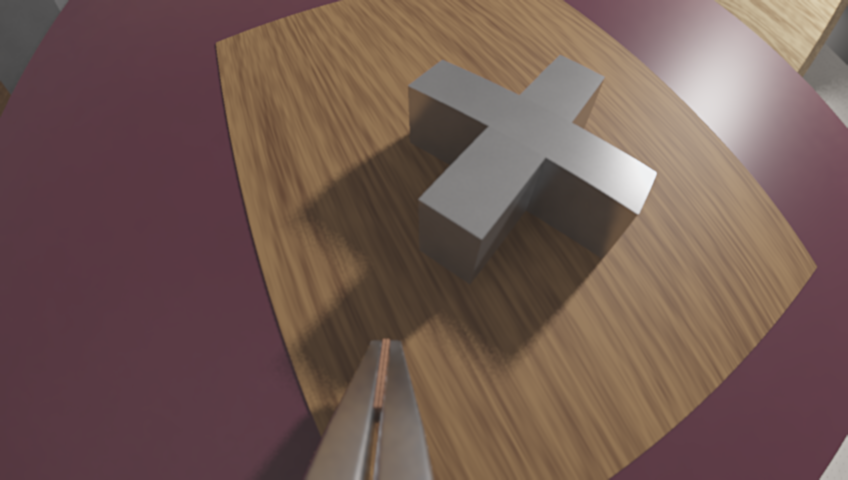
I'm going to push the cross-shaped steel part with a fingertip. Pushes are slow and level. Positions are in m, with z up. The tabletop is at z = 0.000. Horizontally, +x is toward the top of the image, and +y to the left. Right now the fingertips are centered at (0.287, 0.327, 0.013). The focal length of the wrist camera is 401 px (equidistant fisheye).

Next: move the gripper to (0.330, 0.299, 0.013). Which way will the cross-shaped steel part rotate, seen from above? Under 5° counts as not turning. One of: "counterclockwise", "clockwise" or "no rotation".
no rotation

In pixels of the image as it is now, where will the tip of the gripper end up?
(478, 218)

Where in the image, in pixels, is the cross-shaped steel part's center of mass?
(523, 153)
